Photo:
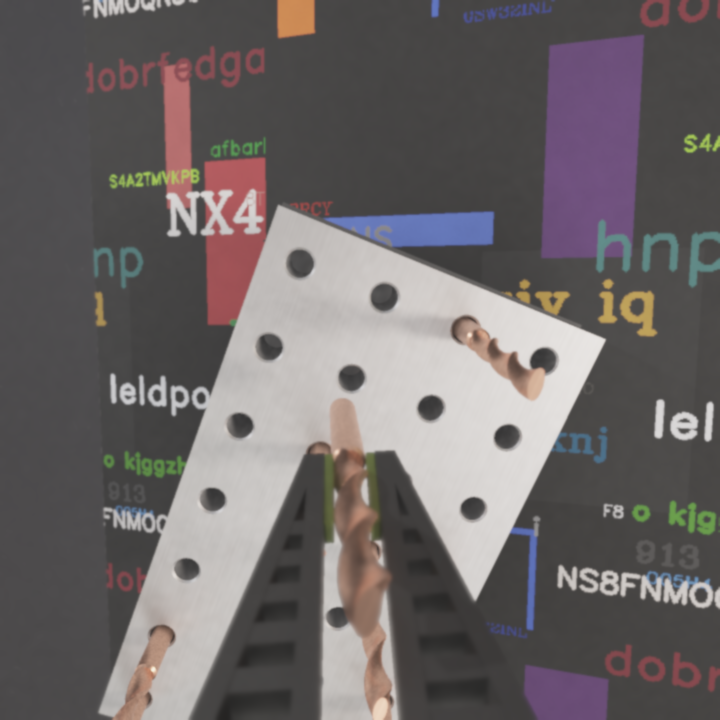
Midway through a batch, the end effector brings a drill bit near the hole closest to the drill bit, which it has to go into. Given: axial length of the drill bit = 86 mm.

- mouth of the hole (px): (351, 378)
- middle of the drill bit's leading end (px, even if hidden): (342, 409)
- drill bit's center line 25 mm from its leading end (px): (346, 440)
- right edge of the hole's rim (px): (364, 378)
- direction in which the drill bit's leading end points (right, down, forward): [-0.08, -0.20, 0.98]

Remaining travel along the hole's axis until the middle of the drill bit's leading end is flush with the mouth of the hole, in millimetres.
Hard to tell when looking along the axis: probably 15 to 34 mm. A look from the side would settle it.
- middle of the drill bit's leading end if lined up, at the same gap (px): (353, 405)
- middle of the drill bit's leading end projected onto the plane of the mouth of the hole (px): (342, 382)

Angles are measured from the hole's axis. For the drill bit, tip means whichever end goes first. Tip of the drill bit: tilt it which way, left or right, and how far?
1.9° to the right

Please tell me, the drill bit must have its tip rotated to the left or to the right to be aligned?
To the right.

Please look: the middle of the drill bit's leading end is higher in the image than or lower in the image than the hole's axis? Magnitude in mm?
lower, 1.1 mm

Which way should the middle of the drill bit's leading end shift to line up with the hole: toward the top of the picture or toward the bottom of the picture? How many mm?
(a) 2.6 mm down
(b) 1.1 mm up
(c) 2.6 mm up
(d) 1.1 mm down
b

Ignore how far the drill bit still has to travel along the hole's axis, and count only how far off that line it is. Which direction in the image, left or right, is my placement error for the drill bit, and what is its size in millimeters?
Left, 2.9 mm

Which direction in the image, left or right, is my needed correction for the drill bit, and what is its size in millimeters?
Right, 2.9 mm

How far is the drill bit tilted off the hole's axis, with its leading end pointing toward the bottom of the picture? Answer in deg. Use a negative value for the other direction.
1.9
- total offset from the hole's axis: 3.1 mm
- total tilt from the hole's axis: 2.7 degrees
